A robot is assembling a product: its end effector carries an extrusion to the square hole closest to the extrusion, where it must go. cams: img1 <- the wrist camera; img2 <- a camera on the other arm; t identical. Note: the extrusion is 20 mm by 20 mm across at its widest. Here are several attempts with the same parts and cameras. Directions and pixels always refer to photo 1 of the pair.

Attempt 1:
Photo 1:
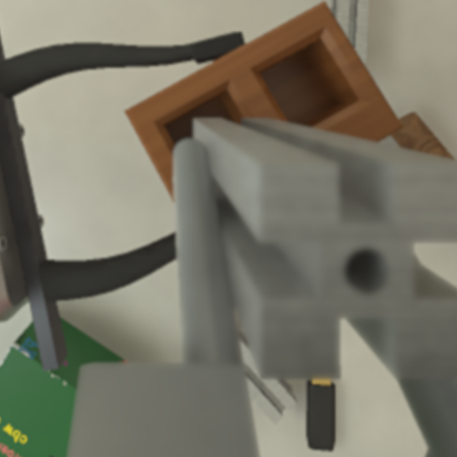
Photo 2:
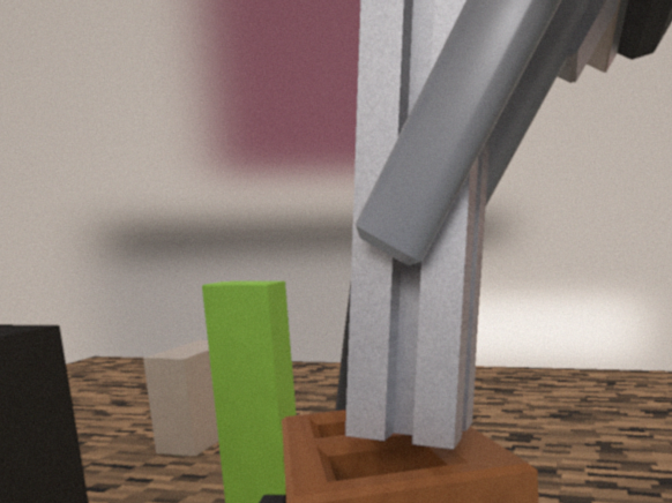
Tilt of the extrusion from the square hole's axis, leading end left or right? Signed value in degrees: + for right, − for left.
-0.3

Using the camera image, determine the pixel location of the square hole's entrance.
(214, 139)

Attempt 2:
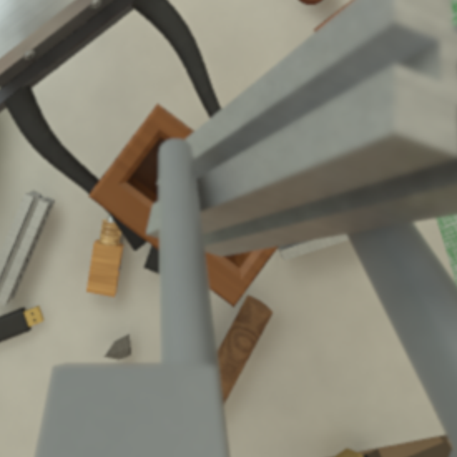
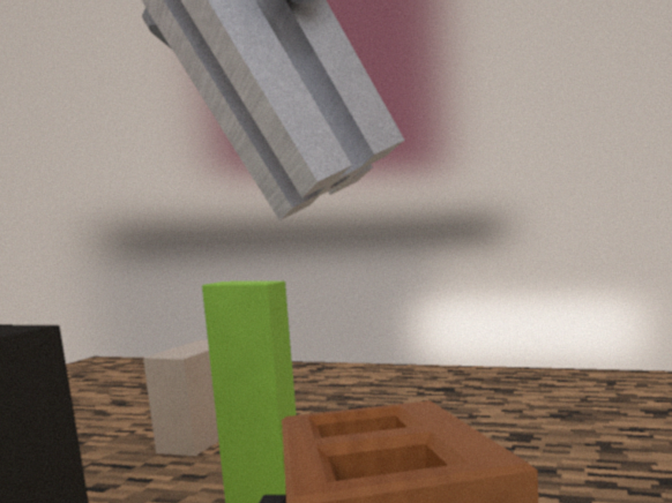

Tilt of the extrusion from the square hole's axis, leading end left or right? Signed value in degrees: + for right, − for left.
-16.9

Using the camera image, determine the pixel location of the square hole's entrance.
(166, 177)

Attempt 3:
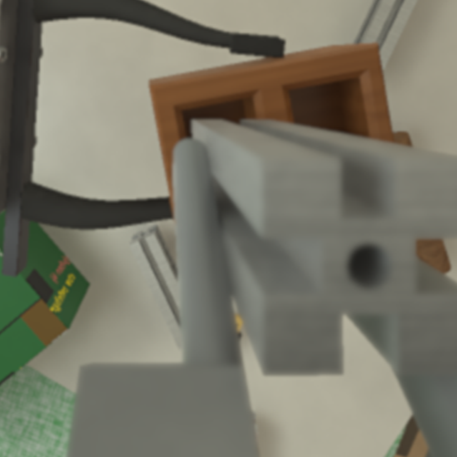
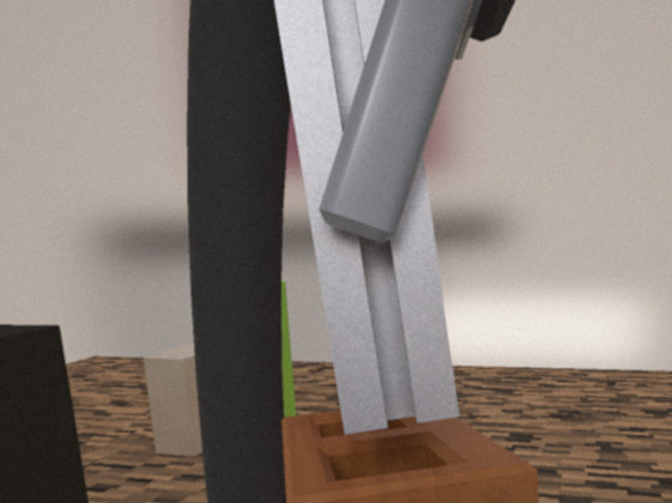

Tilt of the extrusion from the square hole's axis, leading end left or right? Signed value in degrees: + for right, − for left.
0.5

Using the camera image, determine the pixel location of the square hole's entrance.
(224, 140)
